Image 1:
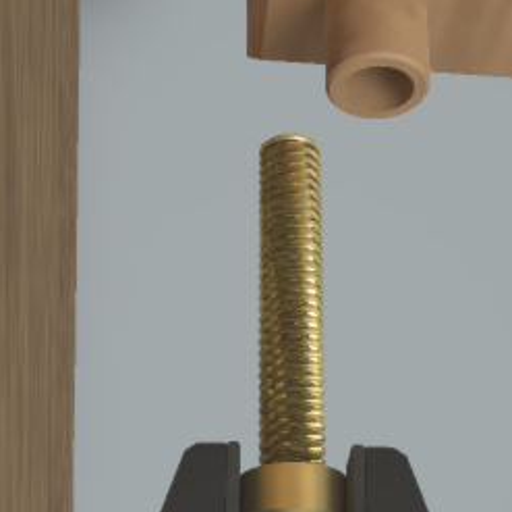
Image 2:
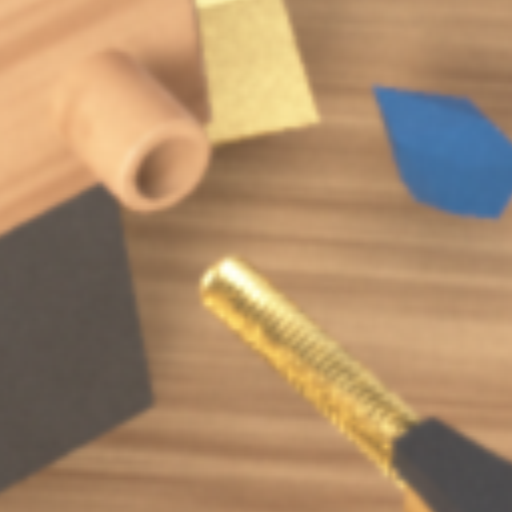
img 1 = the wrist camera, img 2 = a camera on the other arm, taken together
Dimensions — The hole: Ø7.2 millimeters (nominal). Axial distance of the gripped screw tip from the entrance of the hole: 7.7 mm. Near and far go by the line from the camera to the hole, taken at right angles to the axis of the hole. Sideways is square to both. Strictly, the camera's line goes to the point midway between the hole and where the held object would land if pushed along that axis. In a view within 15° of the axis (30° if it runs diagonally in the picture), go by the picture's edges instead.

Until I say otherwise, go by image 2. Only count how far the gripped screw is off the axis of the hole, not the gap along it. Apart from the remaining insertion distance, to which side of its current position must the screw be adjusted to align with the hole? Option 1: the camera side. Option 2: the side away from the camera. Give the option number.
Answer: 1

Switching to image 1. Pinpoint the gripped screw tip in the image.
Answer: (289, 149)

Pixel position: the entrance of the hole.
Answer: (377, 89)

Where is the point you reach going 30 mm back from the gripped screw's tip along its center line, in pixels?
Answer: (292, 449)

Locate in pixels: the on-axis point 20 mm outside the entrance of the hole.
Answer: (383, 268)

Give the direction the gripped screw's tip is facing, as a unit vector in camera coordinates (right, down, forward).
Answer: [-0.01, -0.93, 0.36]

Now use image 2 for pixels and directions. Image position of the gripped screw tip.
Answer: (223, 280)

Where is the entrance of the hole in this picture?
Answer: (166, 168)

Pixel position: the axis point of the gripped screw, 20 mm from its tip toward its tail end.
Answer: (356, 402)

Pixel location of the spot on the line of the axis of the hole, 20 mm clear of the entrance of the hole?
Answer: (293, 294)

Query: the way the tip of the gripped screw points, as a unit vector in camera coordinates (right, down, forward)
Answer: [-0.68, -0.63, 0.38]

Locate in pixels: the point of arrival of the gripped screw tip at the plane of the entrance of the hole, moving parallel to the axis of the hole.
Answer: (176, 233)

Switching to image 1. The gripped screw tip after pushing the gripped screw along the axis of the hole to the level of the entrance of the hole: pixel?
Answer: (289, 83)
